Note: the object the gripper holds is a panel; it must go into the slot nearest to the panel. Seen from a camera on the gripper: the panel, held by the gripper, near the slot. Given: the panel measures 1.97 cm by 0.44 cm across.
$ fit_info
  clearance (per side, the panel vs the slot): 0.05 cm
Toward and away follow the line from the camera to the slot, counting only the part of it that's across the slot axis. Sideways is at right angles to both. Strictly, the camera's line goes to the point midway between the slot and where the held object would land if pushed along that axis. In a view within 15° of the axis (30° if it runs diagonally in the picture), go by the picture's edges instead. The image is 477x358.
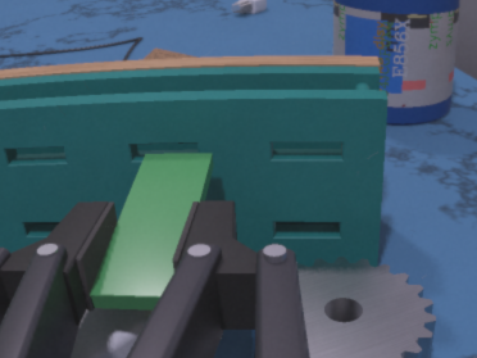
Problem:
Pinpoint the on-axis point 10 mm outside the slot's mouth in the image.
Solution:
[156, 167]

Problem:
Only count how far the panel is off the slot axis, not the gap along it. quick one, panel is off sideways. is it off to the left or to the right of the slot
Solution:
to the right

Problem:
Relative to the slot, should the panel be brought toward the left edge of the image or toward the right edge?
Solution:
It should be brought toward the left edge.

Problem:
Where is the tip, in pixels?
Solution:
[179, 159]

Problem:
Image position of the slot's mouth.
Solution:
[163, 152]

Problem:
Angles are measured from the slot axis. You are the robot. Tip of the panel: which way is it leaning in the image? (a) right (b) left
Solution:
b

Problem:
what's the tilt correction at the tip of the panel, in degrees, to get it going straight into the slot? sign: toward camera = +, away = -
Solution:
-6°

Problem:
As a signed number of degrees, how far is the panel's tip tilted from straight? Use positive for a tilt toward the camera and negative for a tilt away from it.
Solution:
+6°

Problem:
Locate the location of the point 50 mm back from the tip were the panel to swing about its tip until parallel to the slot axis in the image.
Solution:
[138, 259]

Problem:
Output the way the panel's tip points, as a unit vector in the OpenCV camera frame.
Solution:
[0.01, -0.63, 0.77]

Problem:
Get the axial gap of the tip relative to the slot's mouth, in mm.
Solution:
4.8 mm

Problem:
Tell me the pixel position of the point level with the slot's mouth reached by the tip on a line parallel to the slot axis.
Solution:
[182, 152]

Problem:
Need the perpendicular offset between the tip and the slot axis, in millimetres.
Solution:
5.8 mm

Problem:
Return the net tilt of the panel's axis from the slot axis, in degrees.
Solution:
7°
